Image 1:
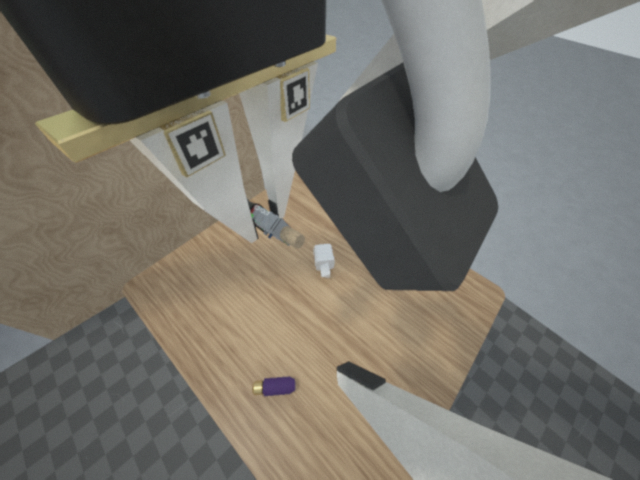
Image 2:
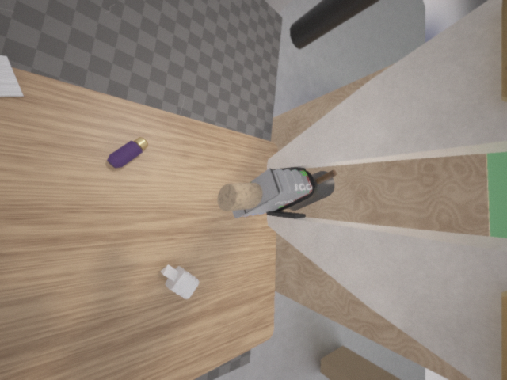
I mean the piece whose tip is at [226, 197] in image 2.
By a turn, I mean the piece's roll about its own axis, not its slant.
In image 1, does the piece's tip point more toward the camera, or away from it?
Toward
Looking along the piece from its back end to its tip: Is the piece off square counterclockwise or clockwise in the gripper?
Clockwise
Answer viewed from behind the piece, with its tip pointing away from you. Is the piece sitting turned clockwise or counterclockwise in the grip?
Clockwise
